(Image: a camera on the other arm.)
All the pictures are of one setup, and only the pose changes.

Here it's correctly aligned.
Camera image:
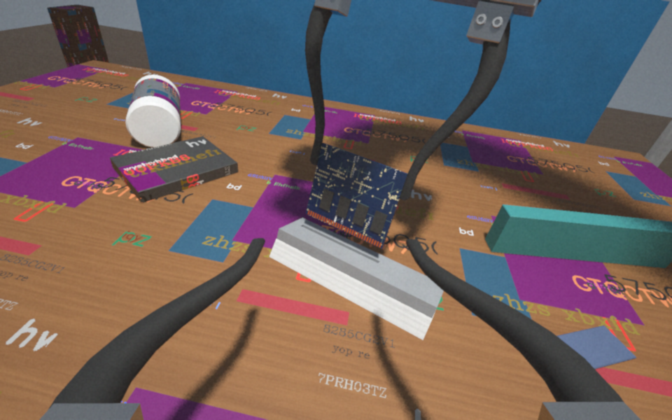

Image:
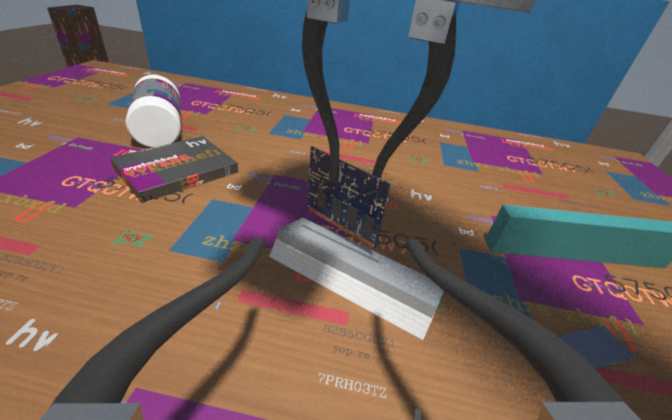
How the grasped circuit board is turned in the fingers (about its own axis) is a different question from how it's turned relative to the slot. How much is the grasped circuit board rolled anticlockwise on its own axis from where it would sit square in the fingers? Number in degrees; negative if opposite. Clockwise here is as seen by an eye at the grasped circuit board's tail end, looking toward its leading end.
-13
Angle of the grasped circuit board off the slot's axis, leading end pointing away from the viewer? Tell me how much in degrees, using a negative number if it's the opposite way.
17
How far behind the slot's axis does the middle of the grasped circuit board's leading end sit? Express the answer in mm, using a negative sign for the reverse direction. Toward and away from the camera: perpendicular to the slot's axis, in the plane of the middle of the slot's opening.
8
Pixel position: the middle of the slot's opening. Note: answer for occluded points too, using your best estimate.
(338, 242)
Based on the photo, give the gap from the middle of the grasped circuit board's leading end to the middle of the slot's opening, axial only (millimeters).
9

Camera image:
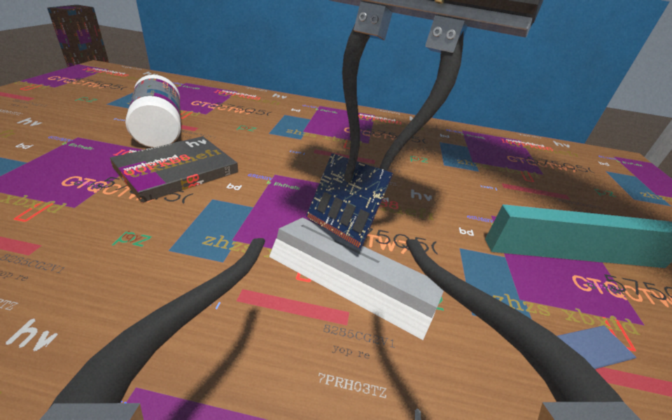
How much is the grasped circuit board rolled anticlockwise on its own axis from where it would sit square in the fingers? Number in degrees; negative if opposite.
-24
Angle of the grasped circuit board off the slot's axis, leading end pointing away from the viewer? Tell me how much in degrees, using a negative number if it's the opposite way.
-17
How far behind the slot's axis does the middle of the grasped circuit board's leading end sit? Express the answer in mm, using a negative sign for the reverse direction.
4
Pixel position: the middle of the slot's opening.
(338, 242)
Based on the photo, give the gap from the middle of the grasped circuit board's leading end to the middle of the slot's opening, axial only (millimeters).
5

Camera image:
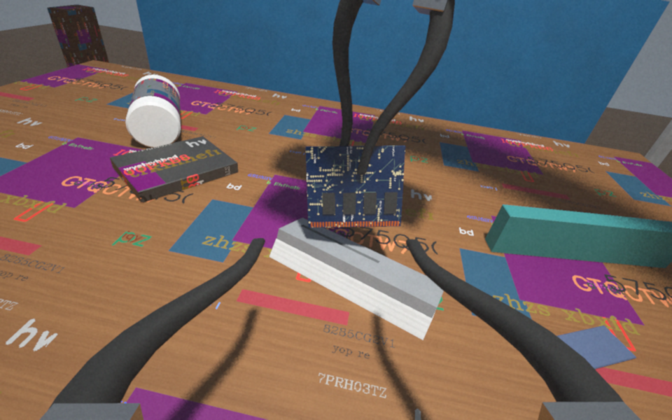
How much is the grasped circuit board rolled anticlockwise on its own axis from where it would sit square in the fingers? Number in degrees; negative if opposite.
29
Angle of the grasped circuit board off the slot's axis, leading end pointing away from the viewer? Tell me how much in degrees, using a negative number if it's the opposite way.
-2
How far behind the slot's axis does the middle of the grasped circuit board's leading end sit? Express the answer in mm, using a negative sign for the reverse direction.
-8
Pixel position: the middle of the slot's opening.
(338, 242)
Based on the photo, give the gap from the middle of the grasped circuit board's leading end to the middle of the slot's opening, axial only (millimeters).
20

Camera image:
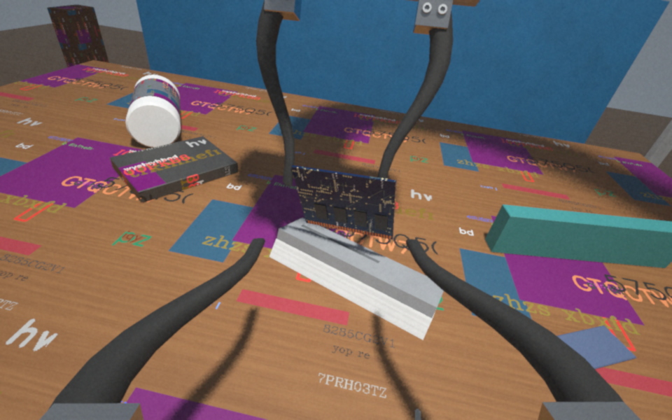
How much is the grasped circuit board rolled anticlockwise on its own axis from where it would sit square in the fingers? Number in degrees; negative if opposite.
-7
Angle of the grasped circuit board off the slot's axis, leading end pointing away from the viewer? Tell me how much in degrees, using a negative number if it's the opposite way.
30
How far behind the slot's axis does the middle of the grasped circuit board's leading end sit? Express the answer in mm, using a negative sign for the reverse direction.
-5
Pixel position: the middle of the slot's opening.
(338, 242)
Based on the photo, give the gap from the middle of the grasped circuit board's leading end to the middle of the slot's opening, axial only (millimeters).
14

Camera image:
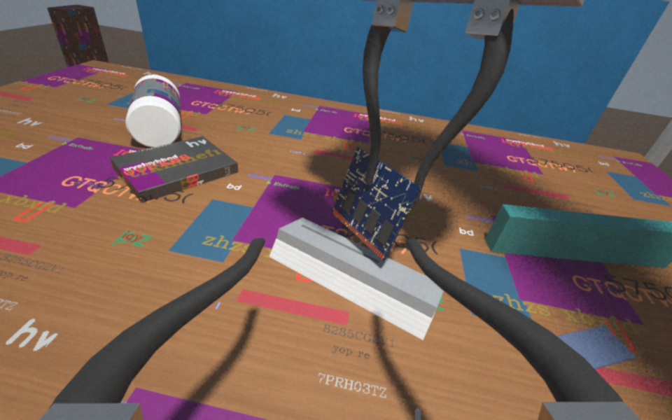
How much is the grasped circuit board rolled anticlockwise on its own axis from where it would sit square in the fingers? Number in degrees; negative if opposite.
-10
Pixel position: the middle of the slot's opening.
(338, 242)
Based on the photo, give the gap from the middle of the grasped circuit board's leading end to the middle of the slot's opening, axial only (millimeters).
10

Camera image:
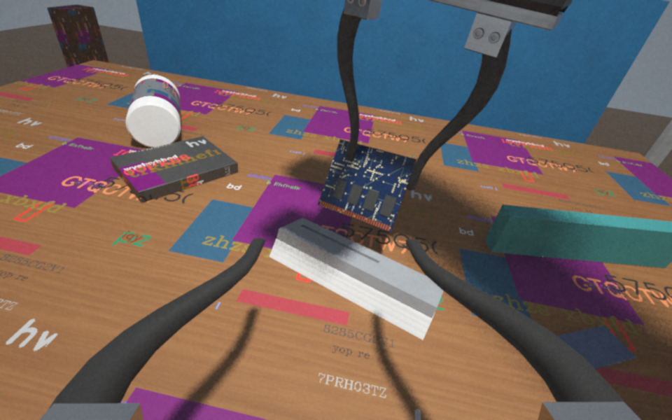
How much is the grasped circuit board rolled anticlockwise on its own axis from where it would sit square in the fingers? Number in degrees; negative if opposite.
-3
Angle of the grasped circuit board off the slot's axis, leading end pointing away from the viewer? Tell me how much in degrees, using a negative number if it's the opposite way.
-19
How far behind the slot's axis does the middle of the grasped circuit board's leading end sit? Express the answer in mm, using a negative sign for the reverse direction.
16
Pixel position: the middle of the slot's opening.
(338, 242)
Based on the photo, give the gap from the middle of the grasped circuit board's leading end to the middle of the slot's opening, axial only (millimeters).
16
